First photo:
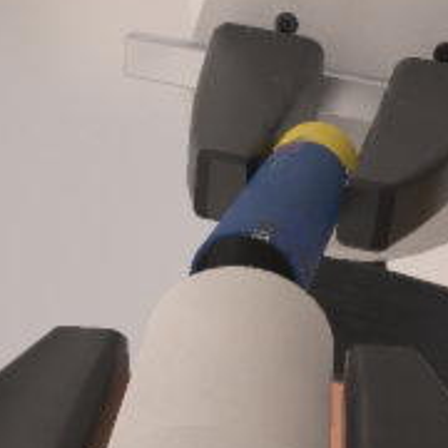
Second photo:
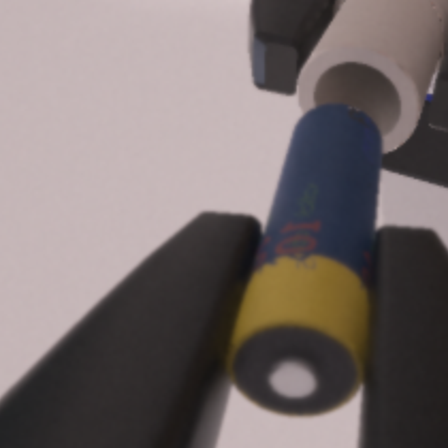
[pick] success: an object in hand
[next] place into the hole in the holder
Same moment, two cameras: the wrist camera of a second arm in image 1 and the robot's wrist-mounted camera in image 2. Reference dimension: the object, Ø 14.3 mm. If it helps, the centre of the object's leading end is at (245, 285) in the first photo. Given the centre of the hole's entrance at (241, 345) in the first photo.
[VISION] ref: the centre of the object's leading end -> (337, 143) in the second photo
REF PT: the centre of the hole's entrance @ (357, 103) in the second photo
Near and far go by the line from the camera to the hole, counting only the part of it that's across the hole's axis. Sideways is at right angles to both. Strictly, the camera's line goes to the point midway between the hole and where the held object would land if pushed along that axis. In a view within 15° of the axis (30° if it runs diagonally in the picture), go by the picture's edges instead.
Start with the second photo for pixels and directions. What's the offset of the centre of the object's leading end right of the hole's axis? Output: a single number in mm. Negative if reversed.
-0.1
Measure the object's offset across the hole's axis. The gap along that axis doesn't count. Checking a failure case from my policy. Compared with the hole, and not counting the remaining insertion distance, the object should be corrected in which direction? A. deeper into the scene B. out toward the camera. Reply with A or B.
B
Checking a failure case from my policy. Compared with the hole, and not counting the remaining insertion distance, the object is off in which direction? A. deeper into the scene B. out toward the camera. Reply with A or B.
A
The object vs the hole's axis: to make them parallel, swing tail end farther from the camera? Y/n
Yes
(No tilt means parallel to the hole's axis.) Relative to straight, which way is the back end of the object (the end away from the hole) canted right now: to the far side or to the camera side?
Camera side
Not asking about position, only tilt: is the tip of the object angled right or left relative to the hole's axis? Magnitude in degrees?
Left, 7.0°
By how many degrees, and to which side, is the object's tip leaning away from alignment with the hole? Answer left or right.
7.0 degrees, left
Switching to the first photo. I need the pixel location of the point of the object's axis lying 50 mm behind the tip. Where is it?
(317, 162)
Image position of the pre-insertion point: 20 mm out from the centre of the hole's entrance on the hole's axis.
(256, 259)
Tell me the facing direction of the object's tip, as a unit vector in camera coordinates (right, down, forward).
[-0.14, 0.45, -0.88]
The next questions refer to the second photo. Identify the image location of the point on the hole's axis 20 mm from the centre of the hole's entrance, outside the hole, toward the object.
(325, 169)
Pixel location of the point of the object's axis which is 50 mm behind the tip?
(295, 373)
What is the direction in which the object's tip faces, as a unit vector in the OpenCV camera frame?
[0.00, -0.57, 0.82]
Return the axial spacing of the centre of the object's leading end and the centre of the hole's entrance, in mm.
10.4 mm
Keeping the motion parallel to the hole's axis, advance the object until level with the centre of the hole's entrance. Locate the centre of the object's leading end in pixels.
(353, 111)
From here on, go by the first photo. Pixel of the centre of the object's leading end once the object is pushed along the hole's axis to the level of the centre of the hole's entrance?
(236, 332)
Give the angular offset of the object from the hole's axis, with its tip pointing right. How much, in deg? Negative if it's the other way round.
-9.4
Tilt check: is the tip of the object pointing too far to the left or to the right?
left
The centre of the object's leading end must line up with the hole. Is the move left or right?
Right
